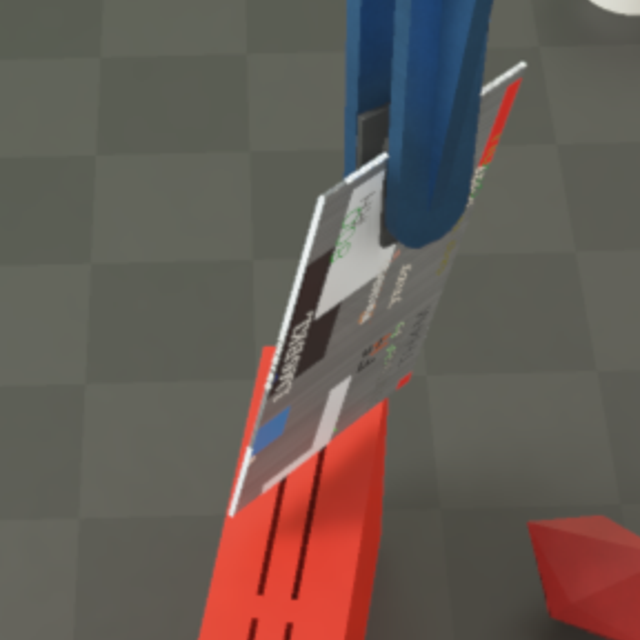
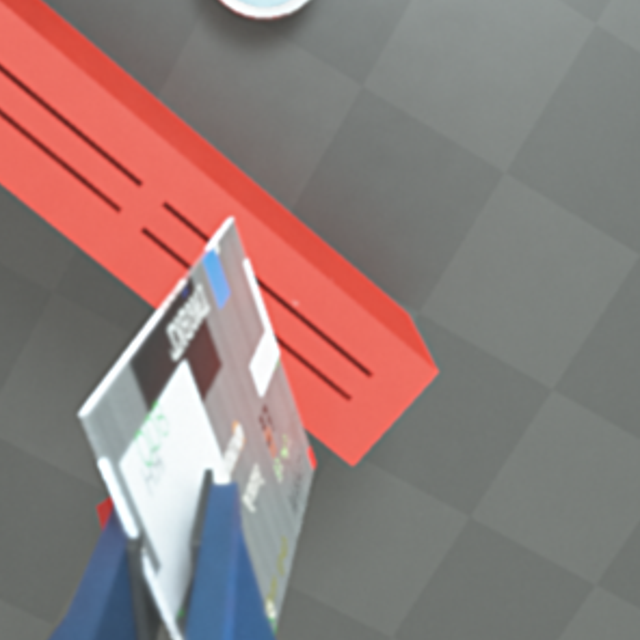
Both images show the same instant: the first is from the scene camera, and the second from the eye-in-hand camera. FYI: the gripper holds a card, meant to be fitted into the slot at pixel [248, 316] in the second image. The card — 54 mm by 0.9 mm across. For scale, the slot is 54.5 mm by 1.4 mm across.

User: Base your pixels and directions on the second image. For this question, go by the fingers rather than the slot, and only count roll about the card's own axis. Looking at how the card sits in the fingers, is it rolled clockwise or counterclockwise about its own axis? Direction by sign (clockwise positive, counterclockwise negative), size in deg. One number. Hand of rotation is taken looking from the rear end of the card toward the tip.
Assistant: -14
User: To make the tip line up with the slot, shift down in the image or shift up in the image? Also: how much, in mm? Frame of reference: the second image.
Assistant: 5 mm up
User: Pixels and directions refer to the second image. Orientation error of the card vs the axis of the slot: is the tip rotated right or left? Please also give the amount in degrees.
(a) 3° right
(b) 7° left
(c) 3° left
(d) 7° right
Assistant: d
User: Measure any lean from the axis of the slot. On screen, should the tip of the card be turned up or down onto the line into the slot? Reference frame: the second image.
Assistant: down
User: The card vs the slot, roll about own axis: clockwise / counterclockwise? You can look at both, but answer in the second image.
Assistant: Clockwise
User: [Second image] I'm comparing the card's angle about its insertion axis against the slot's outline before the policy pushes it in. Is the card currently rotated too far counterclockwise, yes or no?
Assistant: No.
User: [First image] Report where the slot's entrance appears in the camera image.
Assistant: [314, 489]
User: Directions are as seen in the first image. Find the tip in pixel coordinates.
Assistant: [322, 445]
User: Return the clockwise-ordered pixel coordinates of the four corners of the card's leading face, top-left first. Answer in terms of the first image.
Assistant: [233, 510], [401, 381], [404, 384], [237, 513]
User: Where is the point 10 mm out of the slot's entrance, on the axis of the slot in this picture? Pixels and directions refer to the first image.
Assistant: [315, 457]
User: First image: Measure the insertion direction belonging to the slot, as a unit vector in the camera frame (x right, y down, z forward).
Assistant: [0.01, 0.64, 0.77]
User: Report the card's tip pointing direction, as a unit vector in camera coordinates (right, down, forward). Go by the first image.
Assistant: [-0.18, 0.60, 0.78]
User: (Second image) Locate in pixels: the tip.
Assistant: [274, 346]
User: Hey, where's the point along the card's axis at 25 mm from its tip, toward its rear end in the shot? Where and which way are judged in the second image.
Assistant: [252, 398]
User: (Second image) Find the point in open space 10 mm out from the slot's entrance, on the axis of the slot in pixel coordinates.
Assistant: [246, 326]
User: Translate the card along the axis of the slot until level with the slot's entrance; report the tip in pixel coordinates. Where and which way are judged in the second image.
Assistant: [275, 340]
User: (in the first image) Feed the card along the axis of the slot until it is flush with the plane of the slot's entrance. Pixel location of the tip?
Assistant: [321, 462]
